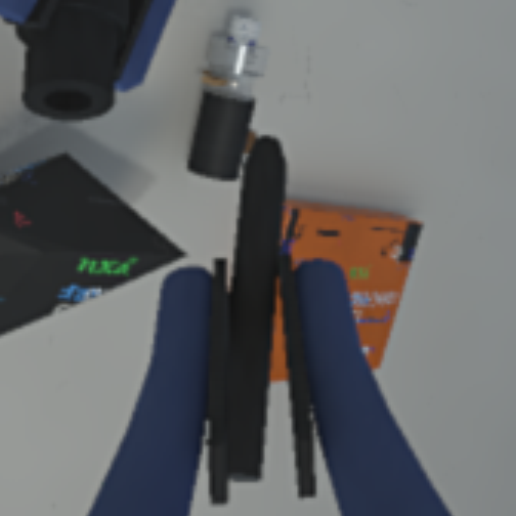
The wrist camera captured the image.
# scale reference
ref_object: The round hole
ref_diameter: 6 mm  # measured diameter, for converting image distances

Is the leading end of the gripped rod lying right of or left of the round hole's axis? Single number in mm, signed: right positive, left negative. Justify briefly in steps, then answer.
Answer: Tip at [267, 140], round hole at [68, 101]
Gap along the axis ≈ 5.8 mm
Pushed straight in, it lands at [265, 99]
Its miss has a component of 196.9 px right
Scale that way ≈ 8.09 px/mm
Offset = 196.9 / 8.09 = 24.3 mm
=> 24.3
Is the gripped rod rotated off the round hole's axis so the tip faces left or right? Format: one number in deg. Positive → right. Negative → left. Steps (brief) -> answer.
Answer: Tip at [267, 140]
30 mm back along its center line: [244, 387]
If it were straight, that would be at [281, 387]
The difference has a component of 36.3 px left
At about 9.07 px/mm, that's 36.3 / 9.07 = 4.0 mm
Its rear end leans asin(4.0 / 30) = 8° that way, so its tip points right
=> 8
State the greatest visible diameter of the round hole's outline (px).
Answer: 50 px
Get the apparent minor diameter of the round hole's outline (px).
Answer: 22 px
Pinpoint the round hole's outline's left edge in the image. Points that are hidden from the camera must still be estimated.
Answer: [43, 101]
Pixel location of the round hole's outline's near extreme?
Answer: [66, 90]
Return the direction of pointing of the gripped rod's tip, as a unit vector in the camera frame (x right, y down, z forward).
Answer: [0.06, -0.87, 0.49]
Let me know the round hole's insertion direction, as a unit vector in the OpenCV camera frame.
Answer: [-0.08, -0.87, 0.48]
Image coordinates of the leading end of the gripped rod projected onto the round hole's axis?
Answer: [66, 144]
